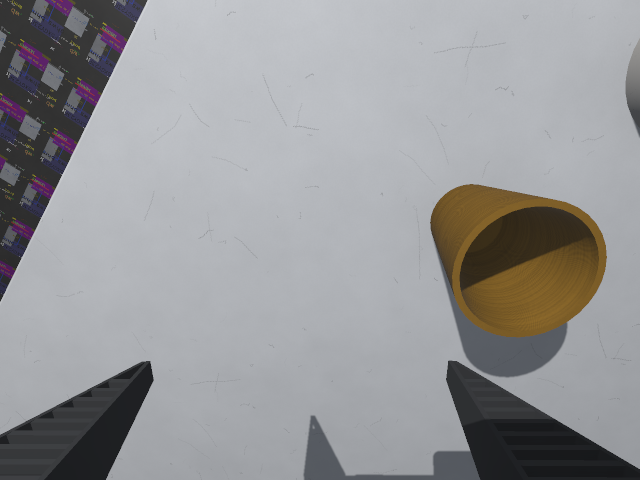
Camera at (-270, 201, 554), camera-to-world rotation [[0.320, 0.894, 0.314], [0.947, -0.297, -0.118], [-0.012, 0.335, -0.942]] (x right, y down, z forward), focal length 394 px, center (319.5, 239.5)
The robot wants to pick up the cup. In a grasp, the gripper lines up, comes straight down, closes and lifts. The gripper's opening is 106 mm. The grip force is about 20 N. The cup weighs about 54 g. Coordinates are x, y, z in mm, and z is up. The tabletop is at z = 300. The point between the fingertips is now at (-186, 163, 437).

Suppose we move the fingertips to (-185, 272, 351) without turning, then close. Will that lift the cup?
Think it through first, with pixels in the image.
Open fingertips: (401, 214) and (602, 213)
Their height above the table: 51 mm
Way in: clear.
The fingers overlap it by 33 mm from their tips.
Width at the pads: 66 mm
Once gripped, the pads press on it about 5° from head-on.
Weight: about 54 g
Center of mass: (491, 240), 20 mm horizontally from the middle of where it's gripped
The pads can hold that.
Answer: Yes.
